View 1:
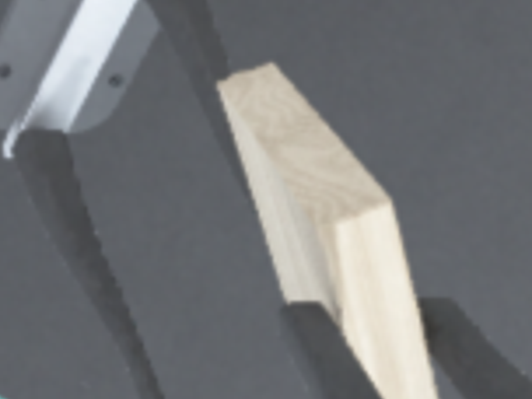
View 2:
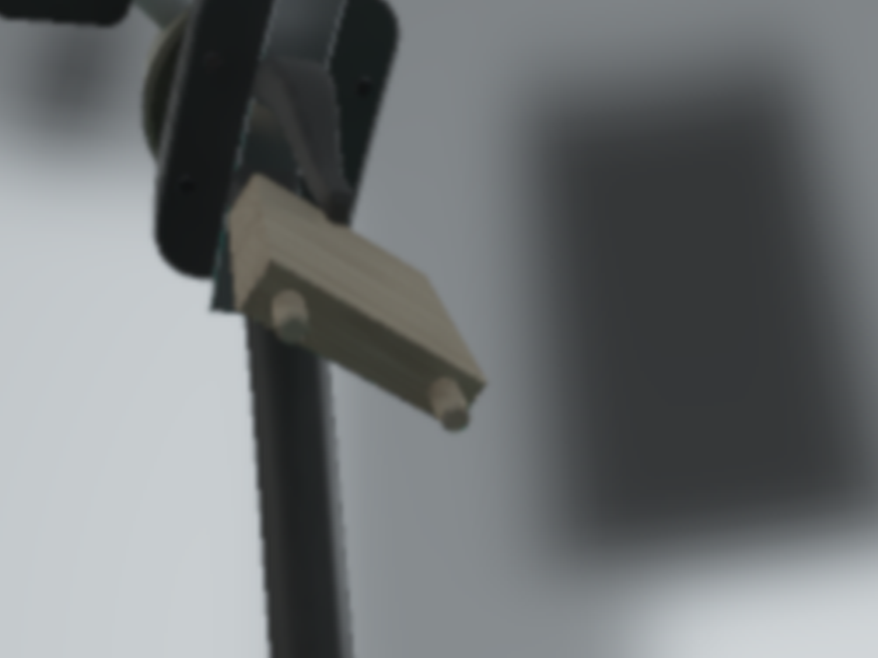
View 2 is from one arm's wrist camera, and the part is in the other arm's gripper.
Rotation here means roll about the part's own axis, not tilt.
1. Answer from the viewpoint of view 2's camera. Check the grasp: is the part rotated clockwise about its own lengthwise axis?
yes
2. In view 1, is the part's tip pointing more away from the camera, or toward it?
away
